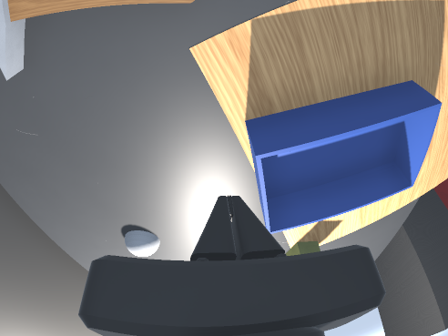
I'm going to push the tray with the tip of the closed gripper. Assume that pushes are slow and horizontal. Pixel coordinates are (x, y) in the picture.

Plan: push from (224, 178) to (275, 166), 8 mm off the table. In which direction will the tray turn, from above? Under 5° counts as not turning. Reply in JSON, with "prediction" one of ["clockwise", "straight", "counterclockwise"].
{"prediction": "straight"}

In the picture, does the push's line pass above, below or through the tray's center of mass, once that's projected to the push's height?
Through it

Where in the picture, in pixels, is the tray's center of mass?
(345, 154)

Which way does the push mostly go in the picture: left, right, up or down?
right
